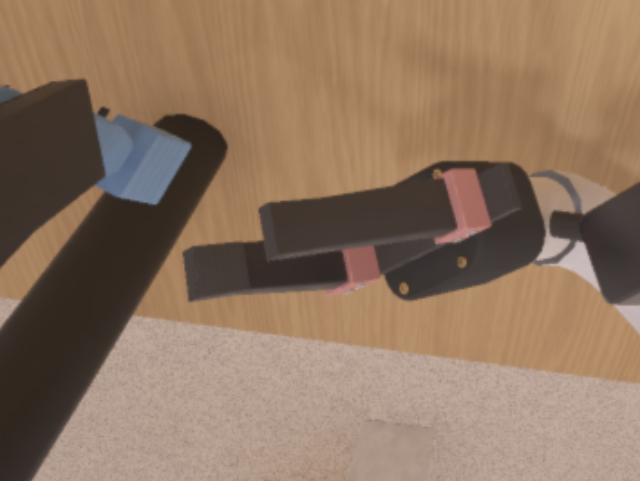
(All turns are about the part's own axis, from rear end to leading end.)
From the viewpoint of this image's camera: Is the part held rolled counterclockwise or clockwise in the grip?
clockwise
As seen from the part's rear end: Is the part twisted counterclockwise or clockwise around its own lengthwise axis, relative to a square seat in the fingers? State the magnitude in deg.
clockwise, 27 deg
